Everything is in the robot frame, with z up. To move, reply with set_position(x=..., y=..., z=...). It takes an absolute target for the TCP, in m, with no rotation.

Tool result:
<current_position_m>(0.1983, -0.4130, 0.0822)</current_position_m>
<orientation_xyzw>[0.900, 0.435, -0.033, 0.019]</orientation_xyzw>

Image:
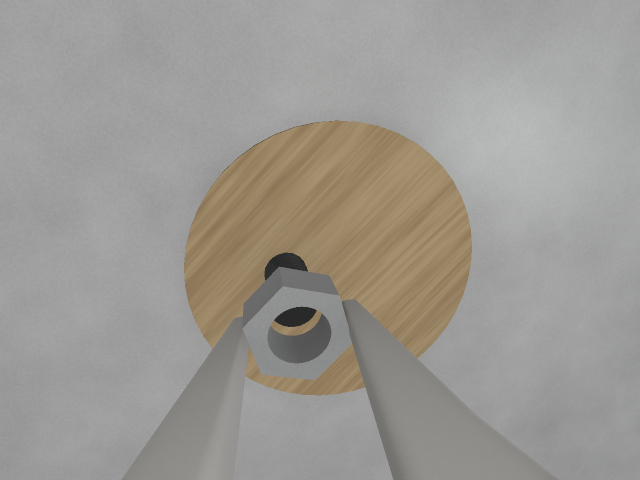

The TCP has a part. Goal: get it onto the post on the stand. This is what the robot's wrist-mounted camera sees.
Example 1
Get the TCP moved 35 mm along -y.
set_position(x=0.1983, y=-0.4480, z=0.0822)
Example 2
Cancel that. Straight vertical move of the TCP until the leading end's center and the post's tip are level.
set_position(x=0.1983, y=-0.4130, z=0.0788)
